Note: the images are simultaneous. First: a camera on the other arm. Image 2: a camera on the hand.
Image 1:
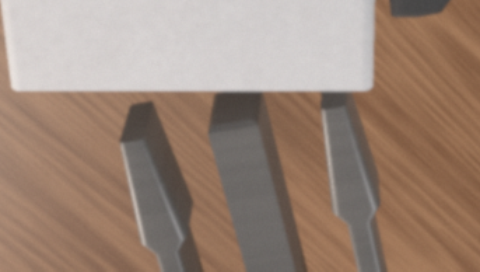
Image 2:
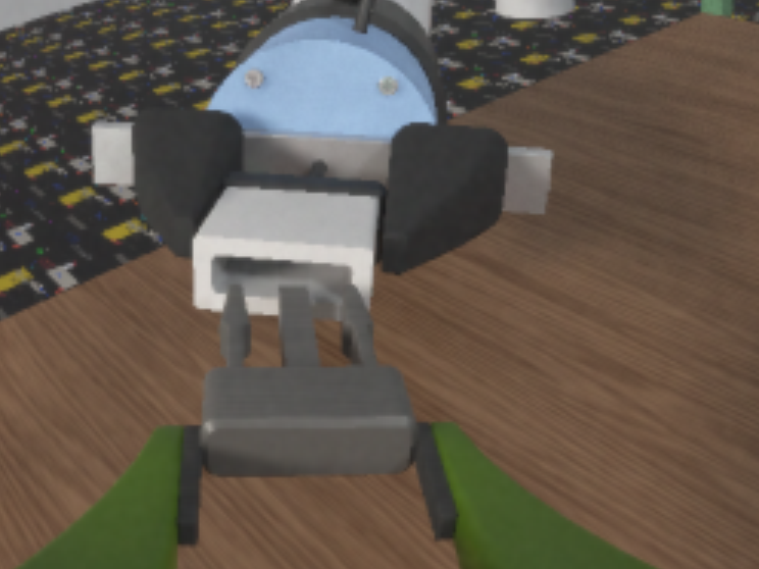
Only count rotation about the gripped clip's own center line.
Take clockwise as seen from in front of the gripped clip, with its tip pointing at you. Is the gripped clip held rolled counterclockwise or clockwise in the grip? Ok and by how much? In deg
0 deg
